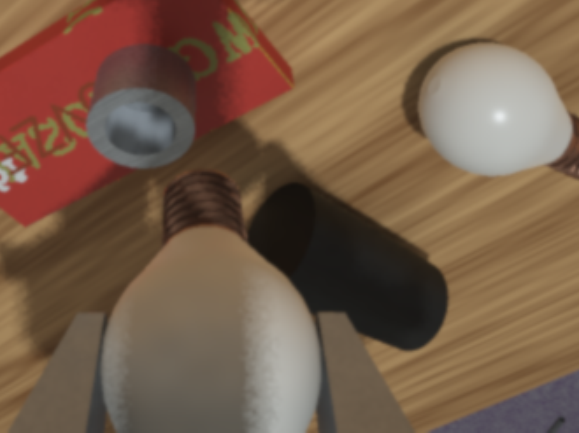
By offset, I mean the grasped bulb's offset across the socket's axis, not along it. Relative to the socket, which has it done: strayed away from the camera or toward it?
toward
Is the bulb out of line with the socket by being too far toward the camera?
Yes
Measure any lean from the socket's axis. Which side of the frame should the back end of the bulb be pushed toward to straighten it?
Left
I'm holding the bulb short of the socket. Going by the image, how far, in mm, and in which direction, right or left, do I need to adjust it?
10.8 mm, left
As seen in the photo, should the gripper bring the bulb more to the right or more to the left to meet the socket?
It should bring it more to the left.
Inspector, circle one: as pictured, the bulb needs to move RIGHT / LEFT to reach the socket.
Left
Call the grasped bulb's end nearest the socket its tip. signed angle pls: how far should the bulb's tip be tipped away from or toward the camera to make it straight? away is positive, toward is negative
-6.2°
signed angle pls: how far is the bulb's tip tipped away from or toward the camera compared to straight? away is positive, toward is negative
+6.2°
